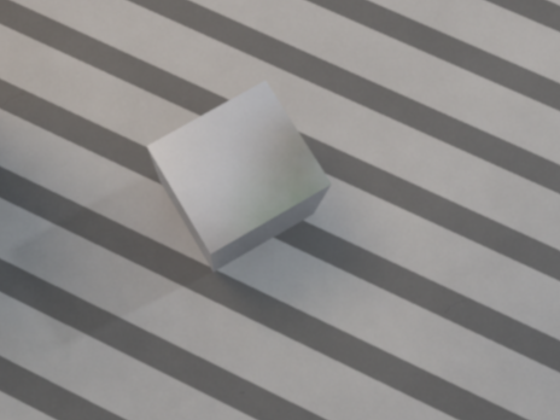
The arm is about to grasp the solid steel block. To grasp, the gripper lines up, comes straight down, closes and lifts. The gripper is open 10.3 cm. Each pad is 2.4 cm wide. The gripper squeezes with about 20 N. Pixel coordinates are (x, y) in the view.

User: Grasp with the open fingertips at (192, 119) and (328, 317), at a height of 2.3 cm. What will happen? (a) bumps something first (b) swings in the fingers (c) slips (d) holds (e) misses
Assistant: d
